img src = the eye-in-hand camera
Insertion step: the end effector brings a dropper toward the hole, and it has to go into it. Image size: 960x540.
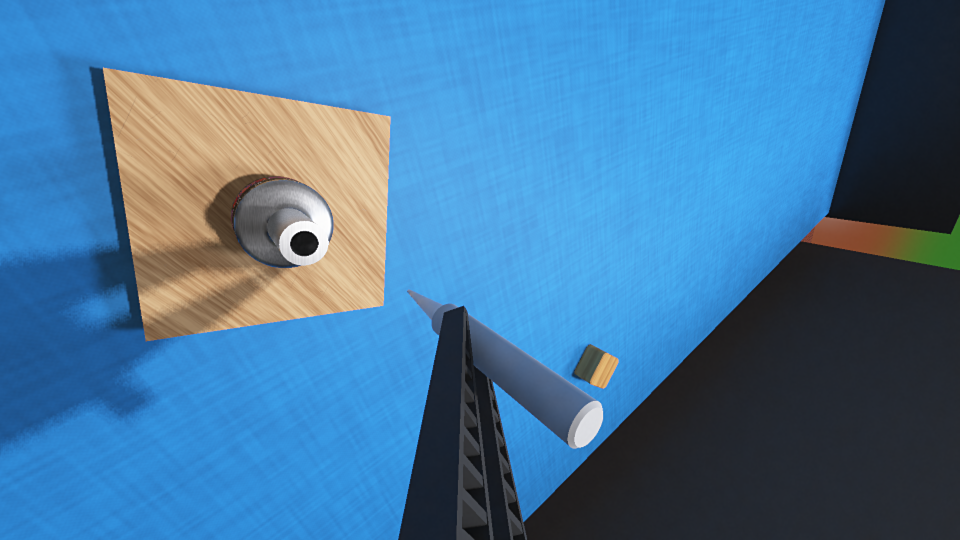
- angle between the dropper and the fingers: 34°

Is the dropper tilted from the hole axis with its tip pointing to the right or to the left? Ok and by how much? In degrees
0°
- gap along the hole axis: 15.3 mm
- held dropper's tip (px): (408, 291)

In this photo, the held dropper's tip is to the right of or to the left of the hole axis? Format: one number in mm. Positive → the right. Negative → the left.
32.7

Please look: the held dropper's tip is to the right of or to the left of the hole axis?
right

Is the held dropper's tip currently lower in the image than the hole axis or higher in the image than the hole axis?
lower

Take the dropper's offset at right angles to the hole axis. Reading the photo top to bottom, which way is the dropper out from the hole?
Toward the bottom
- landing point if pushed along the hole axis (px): (393, 279)
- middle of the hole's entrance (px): (304, 243)
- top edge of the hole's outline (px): (302, 230)
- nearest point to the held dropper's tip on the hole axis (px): (314, 254)
